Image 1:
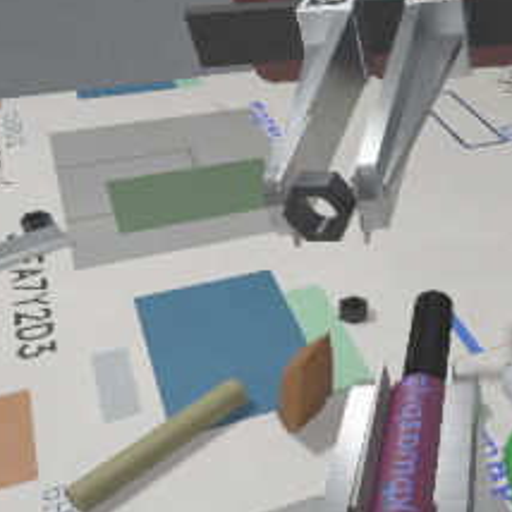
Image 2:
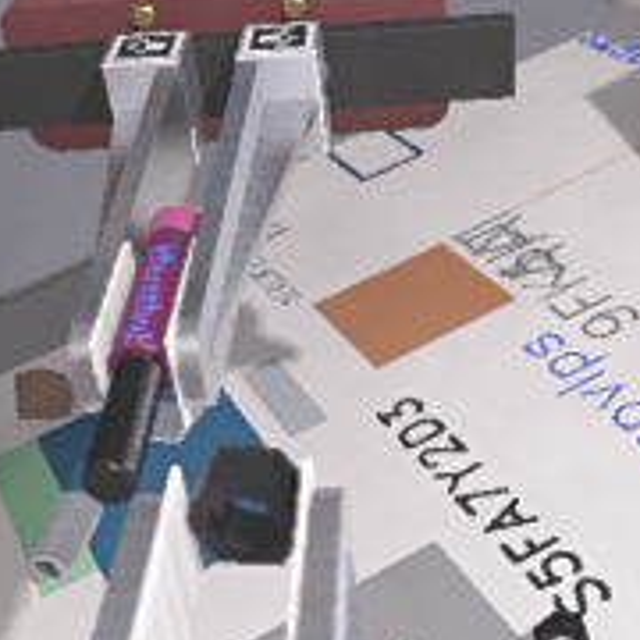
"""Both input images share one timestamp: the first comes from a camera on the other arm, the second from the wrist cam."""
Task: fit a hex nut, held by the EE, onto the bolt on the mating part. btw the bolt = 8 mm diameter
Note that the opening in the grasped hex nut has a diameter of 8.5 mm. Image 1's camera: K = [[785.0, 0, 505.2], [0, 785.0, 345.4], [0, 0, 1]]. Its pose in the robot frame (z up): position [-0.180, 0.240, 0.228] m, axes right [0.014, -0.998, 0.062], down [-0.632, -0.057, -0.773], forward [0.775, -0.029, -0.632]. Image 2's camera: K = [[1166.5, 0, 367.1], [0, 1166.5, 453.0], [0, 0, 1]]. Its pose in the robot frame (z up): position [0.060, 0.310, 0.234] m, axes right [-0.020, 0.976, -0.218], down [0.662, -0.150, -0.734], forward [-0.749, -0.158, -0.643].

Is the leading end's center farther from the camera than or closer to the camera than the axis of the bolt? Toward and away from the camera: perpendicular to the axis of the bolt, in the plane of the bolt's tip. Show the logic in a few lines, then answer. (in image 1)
Image 1: leading end at (316, 215), bolt at (434, 305)
Image 2: leading end at (256, 485), bolt at (108, 485)
Let g be the gap along the axis, d the offset away from image 1's camera, and s the offset to the right in image 1
s ≈ -26.8 mm
In image 1 it looks 14.6 mm out along the axis: 0.61 g - 0.79 d - 0.11 s = 14.6
In image 2 it looks -4.5 mm out along the axis: 0.7 g + 0.49 d + 0.52 s = -4.5
Solving: g = 15.5 mm, d = -2.8 mm
Answer: Closer
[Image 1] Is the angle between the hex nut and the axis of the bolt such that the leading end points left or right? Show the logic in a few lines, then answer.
Leading end at (316, 215)
10 mm back along its center line: (330, 191)
If it were straight, that would be at (325, 191)
The difference has a component of 5.2 px right
At about 4.86 px/mm, that's 5.2 / 4.86 = 1.1 mm
Its rear end leans asin(1.1 / 10) = 6° that way, so its leading end points left
Answer: Left
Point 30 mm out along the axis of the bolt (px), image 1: (445, 224)
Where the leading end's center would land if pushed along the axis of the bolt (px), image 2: (267, 404)
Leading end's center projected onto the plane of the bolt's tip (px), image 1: (299, 257)
